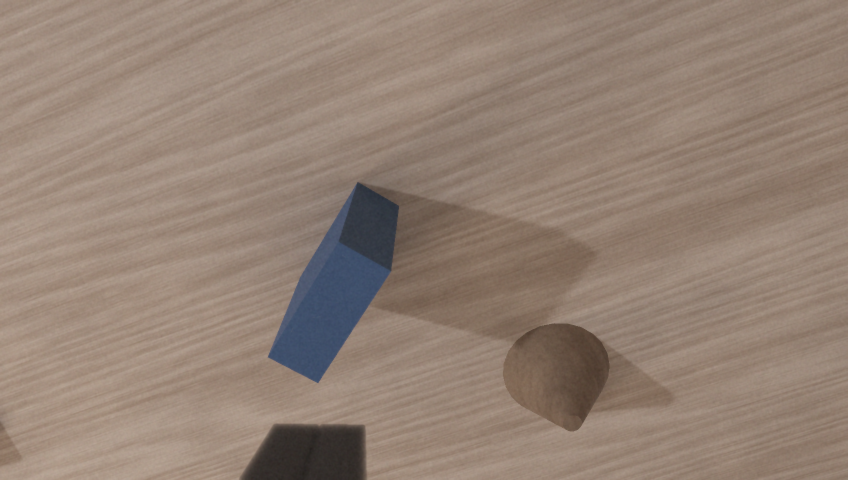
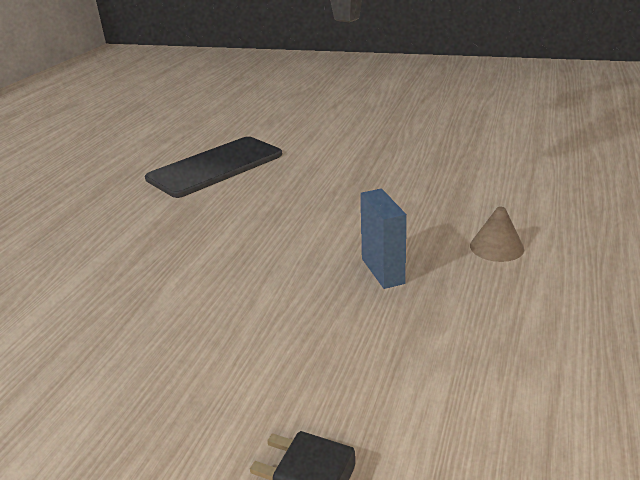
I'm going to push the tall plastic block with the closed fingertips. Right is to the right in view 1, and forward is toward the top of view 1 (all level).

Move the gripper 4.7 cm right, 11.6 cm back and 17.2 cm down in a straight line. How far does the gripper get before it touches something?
All the way
